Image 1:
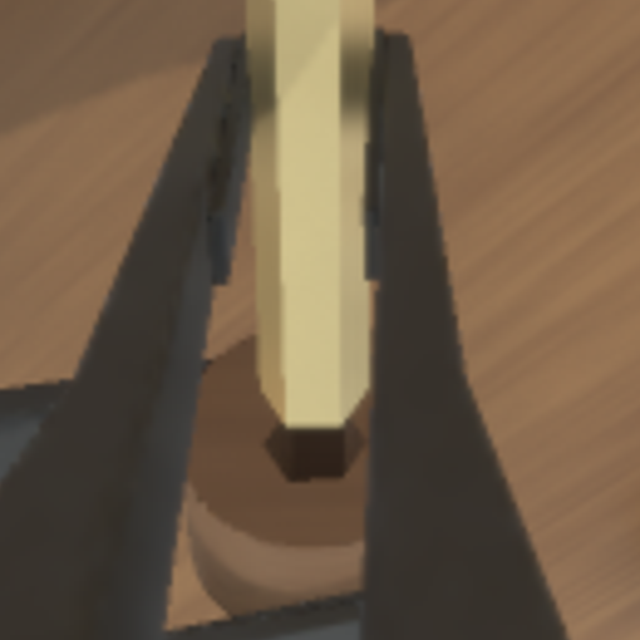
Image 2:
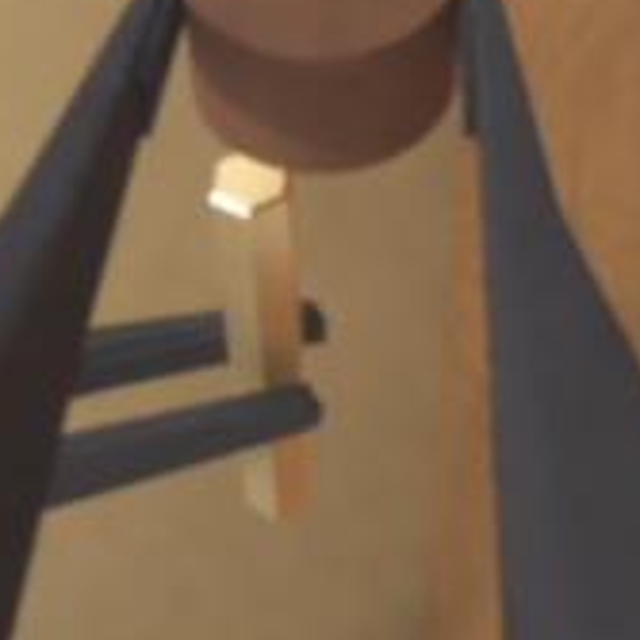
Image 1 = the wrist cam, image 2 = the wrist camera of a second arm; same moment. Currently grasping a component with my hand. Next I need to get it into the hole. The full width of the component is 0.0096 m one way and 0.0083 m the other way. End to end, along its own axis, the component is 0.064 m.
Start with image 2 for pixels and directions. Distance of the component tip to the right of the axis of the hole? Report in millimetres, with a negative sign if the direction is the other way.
-6.9
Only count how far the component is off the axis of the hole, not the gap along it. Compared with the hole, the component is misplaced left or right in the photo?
Left
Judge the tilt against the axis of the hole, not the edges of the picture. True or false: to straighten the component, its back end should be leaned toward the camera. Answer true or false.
true
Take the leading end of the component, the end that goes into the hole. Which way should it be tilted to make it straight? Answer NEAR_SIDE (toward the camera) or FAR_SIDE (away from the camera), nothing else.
FAR_SIDE
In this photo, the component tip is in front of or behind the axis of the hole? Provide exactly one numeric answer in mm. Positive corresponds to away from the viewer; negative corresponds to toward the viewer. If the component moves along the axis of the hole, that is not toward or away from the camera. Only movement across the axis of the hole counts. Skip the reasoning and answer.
+1.7
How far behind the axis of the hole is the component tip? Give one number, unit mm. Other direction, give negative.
+1.7
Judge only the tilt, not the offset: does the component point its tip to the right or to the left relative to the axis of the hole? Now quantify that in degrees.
0 degrees
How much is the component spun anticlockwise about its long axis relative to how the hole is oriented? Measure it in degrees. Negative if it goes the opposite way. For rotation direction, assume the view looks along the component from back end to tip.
0
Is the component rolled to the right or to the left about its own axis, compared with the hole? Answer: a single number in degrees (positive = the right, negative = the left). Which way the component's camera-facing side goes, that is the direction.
0
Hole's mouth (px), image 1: (315, 443)
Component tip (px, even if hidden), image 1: (314, 392)
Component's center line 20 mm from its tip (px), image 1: (312, 239)
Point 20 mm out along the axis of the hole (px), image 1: (305, 306)
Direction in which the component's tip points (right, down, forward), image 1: [-0.02, 0.77, 0.64]
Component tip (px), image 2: (250, 177)
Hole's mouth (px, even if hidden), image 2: (308, 75)
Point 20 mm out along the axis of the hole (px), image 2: (315, 203)
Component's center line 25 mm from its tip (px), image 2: (263, 313)
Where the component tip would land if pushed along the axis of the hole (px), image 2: (240, 69)
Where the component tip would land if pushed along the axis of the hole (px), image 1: (322, 504)
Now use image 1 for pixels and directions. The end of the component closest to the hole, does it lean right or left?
It leans left.
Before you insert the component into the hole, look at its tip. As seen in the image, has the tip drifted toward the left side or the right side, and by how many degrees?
The left side, 2 degrees
